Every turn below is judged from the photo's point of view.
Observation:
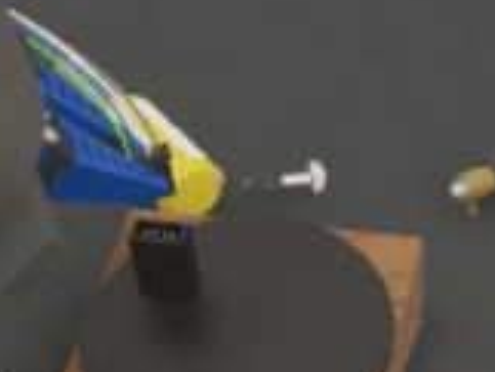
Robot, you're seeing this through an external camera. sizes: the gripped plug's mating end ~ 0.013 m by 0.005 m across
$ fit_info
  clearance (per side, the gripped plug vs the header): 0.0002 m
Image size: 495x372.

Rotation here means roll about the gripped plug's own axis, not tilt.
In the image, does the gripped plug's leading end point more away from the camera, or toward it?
Away
